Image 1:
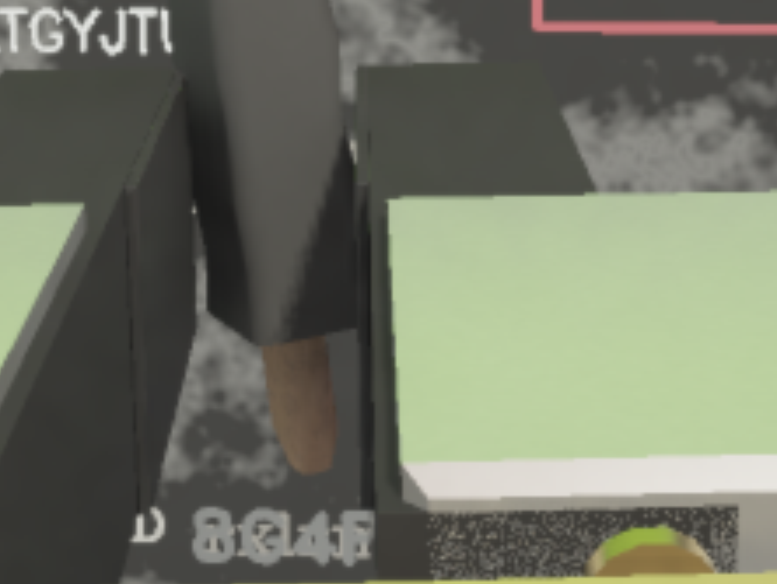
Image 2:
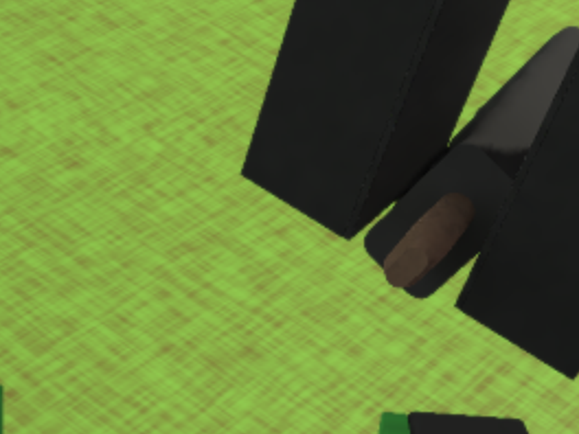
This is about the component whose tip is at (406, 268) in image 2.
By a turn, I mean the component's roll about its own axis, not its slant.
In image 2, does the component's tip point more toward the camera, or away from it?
toward

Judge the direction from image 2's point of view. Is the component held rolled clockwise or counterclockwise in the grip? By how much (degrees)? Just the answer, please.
clockwise, 19°

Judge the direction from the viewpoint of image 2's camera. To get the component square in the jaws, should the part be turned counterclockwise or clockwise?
counterclockwise

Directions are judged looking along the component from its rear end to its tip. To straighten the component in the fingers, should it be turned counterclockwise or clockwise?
clockwise
